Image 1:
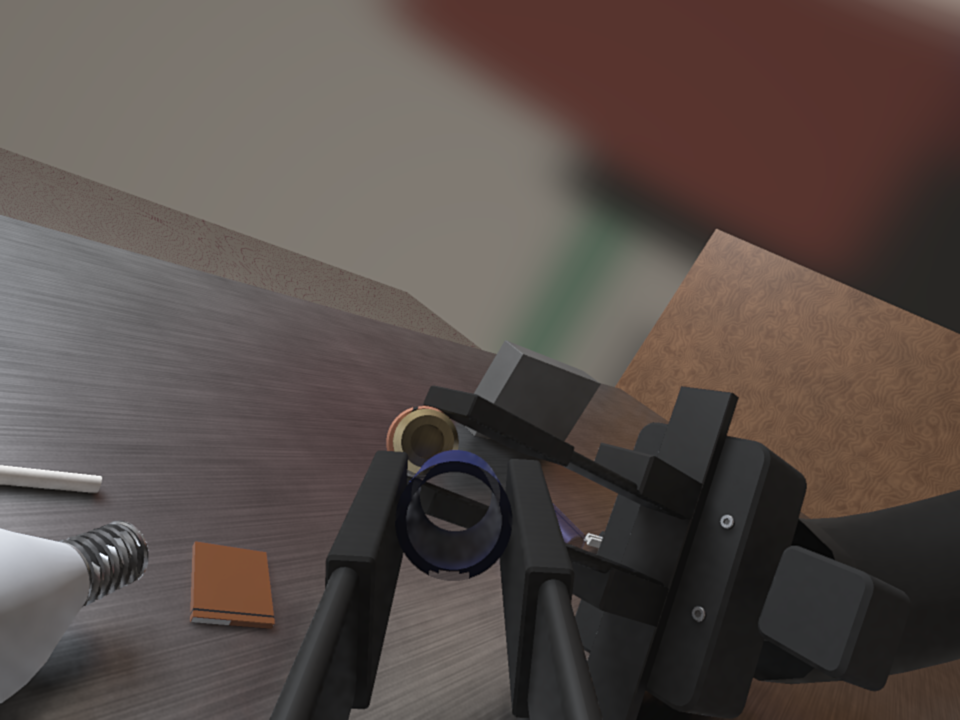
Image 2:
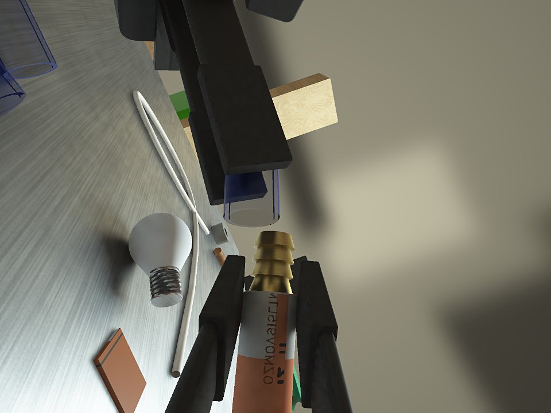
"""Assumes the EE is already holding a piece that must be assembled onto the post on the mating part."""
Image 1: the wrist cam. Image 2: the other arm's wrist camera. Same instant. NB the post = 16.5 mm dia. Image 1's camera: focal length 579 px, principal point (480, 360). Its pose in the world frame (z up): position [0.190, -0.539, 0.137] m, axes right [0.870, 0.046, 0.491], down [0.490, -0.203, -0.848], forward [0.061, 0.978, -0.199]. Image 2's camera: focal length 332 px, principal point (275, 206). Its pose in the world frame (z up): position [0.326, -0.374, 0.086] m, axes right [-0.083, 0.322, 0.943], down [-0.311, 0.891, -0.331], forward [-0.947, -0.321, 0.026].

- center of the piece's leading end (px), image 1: (455, 494)
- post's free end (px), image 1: (427, 441)
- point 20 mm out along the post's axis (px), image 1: (433, 440)
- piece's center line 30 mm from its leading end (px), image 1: (454, 516)
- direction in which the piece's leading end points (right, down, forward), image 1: [-0.03, 0.10, 0.99]
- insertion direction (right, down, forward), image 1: [-0.15, 0.14, 0.98]
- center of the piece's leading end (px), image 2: (251, 218)
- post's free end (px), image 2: (274, 234)
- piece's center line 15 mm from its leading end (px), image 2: (252, 181)
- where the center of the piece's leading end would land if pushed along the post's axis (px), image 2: (250, 226)
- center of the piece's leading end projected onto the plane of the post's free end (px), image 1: (454, 493)

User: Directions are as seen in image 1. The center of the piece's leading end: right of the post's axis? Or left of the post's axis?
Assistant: right

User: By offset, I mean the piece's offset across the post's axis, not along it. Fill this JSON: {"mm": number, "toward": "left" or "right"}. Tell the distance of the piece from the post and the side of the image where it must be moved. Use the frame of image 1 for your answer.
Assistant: {"mm": 6.6, "toward": "left"}

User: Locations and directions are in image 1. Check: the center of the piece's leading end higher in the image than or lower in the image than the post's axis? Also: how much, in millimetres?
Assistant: lower, 12.4 mm

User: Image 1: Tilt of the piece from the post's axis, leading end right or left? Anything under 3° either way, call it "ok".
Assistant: right

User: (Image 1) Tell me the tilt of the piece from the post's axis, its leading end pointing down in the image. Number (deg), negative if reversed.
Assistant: -3

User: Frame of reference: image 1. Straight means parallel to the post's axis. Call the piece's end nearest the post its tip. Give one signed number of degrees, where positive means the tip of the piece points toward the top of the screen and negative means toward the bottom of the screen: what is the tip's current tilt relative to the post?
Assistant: 3

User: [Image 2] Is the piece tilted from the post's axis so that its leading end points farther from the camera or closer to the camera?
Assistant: closer

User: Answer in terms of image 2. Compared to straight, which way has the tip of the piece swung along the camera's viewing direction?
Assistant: Toward the camera
